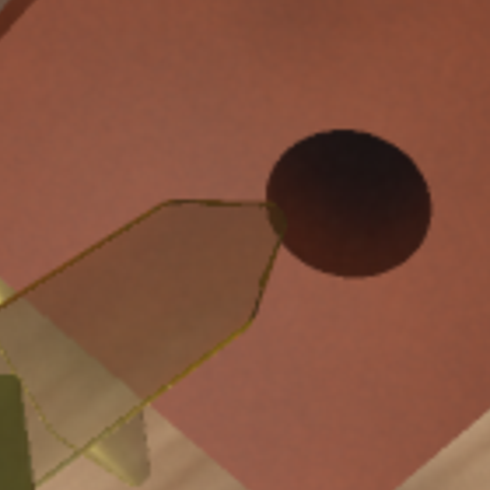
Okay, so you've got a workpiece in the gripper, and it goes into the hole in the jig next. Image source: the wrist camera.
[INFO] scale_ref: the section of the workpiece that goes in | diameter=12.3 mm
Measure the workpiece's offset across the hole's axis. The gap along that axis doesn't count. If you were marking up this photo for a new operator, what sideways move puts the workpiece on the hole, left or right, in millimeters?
Right, 6 mm
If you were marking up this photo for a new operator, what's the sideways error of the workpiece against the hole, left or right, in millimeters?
Left, 6 mm
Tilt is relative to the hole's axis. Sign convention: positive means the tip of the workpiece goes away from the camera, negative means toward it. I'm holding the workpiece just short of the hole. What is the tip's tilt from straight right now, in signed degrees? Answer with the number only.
-4
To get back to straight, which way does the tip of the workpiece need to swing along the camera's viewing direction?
Away from the camera
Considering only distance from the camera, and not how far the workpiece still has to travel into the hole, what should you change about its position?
Move it farther from the camera
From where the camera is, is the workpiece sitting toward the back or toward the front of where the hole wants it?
front
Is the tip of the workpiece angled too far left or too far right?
Too far right
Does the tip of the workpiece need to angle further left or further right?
Further left
